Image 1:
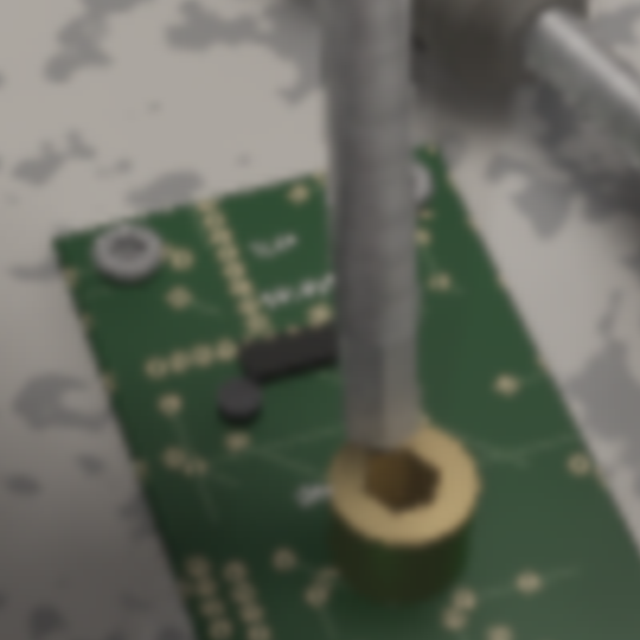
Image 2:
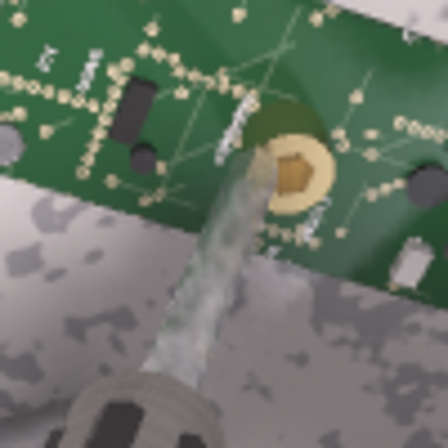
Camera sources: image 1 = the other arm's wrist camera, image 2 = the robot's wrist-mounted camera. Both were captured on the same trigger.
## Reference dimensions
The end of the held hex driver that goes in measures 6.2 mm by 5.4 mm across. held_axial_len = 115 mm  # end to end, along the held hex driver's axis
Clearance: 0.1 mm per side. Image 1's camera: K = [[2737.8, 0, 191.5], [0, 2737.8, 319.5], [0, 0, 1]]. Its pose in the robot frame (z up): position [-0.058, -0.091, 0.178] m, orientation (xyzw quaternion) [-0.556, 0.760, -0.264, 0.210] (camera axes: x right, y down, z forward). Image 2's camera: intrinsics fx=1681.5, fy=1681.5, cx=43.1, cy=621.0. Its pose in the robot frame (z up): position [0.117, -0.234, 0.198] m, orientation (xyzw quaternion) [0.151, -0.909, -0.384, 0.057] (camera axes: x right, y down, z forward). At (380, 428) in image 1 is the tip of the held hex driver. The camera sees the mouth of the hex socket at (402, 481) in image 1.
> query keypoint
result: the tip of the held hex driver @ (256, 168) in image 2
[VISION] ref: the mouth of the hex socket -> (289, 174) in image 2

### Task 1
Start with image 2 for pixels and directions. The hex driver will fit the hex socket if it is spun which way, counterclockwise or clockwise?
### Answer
clockwise

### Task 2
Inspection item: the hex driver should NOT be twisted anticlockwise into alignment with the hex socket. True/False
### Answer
True

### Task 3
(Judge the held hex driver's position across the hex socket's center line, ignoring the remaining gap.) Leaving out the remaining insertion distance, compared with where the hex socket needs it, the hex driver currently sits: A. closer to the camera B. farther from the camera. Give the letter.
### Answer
A

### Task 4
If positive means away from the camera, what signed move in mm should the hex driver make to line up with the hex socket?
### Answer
+2 mm

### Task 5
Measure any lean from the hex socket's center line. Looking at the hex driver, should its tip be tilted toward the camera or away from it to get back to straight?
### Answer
toward

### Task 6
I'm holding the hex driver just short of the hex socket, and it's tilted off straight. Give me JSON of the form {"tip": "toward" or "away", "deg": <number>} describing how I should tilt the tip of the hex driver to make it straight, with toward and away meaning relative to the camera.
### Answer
{"tip": "toward", "deg": 10}

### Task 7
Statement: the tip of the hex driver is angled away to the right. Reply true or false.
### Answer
true

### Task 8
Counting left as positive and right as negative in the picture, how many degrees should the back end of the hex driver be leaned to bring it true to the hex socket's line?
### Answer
-12°
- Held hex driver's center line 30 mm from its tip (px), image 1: (366, 86)
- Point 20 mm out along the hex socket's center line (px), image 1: (412, 312)
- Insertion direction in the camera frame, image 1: [0.03, 0.63, 0.77]
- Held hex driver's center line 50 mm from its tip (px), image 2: (176, 366)
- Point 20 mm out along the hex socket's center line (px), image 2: (305, 265)
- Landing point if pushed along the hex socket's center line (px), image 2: (255, 165)
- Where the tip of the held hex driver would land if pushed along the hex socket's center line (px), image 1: (380, 435)

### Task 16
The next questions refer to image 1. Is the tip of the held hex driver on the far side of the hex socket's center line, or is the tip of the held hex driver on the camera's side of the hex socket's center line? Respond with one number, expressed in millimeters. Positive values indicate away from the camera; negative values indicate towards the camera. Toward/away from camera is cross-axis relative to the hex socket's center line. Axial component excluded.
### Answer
4

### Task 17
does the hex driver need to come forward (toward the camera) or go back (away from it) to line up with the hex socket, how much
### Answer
forward, 4 mm
